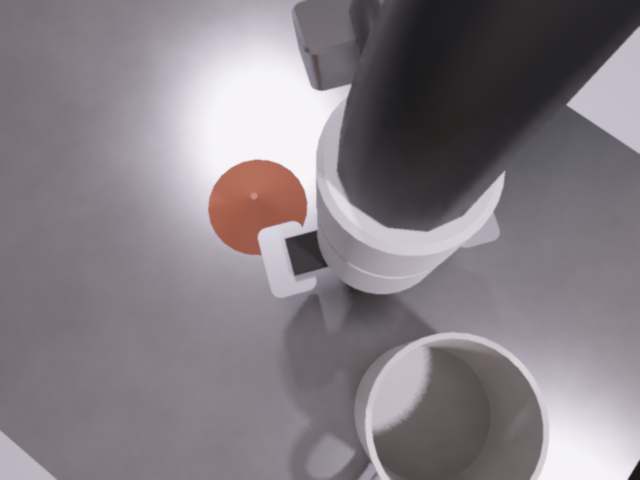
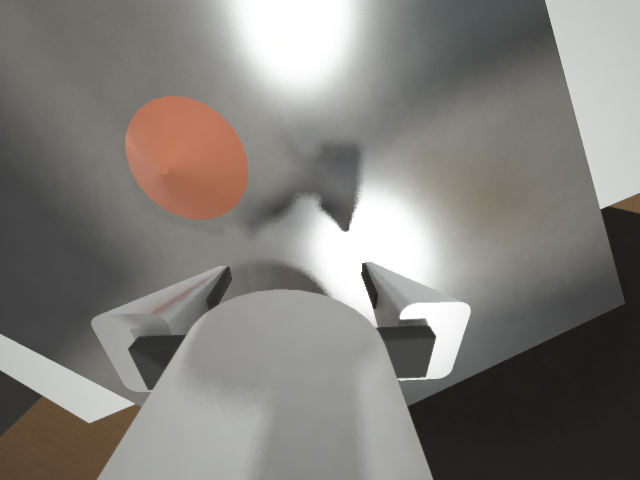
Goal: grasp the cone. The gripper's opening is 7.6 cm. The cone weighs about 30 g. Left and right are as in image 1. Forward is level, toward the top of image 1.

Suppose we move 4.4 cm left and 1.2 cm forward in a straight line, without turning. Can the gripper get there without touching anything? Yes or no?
Yes
